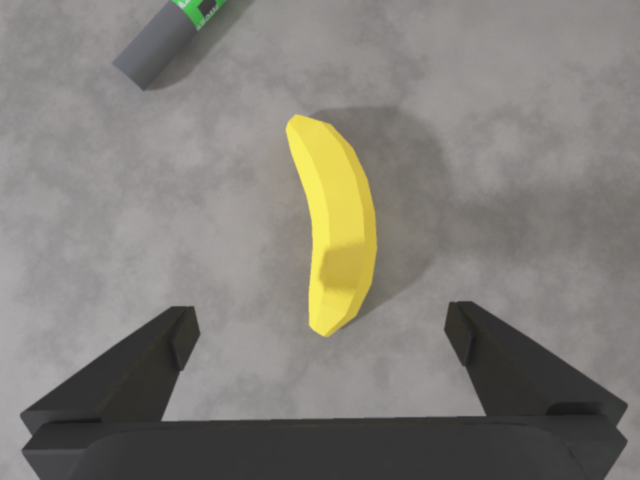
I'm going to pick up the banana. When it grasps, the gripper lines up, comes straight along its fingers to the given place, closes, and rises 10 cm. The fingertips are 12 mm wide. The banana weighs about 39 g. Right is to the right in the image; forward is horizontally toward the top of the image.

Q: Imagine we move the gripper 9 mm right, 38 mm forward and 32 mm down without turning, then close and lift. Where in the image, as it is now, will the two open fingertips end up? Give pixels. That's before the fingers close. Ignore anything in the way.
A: [248, 219] and [434, 216]

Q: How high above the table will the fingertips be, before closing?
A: 13 mm

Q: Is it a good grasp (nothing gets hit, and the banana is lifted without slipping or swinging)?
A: Yes

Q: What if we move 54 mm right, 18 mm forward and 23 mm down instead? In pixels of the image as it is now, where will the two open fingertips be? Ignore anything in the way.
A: [351, 265] and [553, 262]

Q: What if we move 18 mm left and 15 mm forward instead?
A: [146, 273] and [391, 269]
